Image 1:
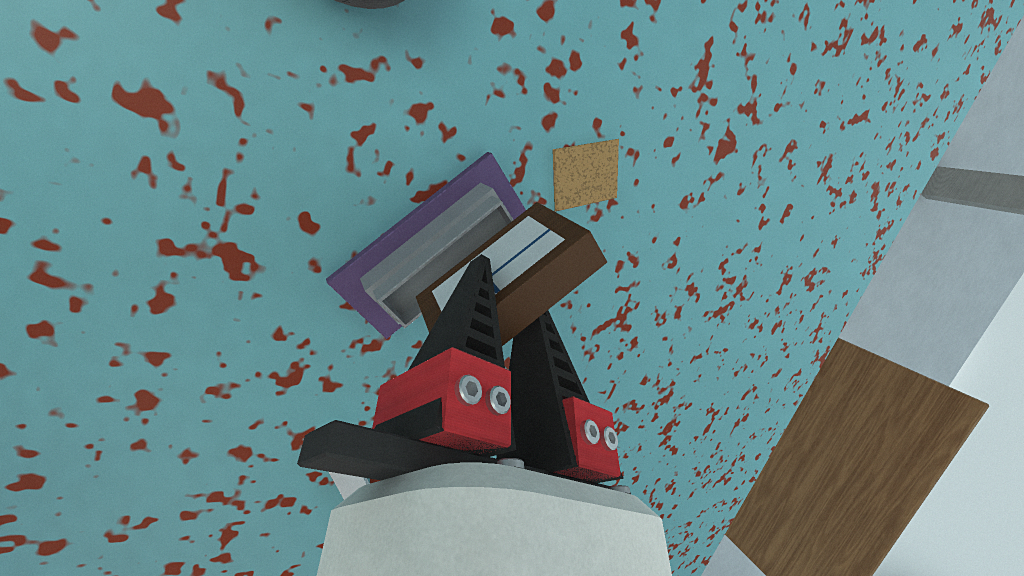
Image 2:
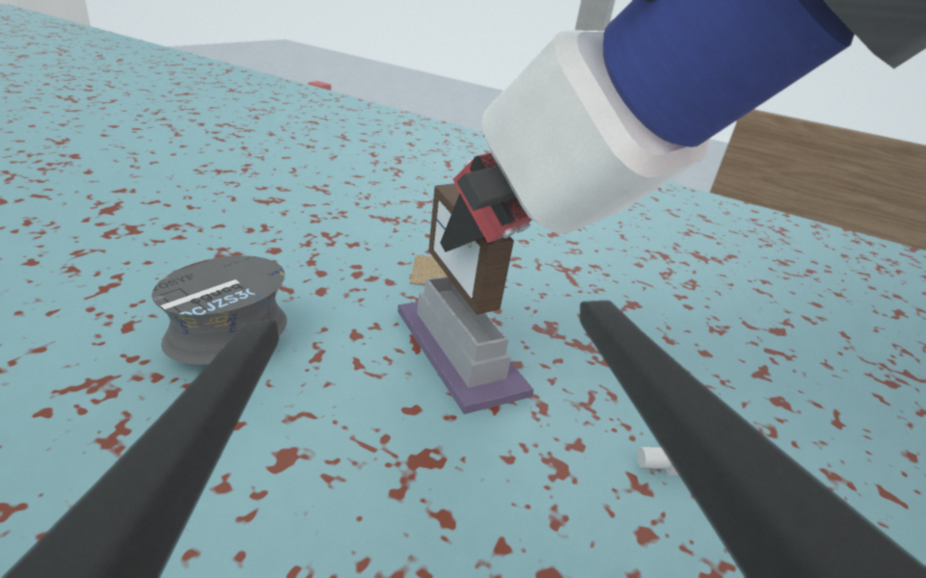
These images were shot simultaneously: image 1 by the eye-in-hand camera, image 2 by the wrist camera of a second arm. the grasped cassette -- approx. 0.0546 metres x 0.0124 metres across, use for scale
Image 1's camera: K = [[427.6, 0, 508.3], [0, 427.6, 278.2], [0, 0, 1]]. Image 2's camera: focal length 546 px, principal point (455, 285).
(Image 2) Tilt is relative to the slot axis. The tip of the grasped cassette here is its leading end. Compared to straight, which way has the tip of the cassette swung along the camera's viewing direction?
Away from the camera

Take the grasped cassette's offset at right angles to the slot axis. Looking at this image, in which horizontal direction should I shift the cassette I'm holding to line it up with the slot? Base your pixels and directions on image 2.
To the right.

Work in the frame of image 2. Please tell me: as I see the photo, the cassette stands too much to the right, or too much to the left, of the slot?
Too much to the left

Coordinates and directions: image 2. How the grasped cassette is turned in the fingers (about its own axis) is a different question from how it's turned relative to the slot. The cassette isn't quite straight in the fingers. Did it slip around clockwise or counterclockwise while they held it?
It slipped around clockwise, 19.6 degrees.

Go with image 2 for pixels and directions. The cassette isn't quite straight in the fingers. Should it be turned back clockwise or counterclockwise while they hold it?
It should be turned back counterclockwise, 19.6 degrees.

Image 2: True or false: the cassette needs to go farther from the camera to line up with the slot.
False

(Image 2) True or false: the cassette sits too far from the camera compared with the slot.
True

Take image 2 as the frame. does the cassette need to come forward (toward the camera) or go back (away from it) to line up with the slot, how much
forward, 9 mm
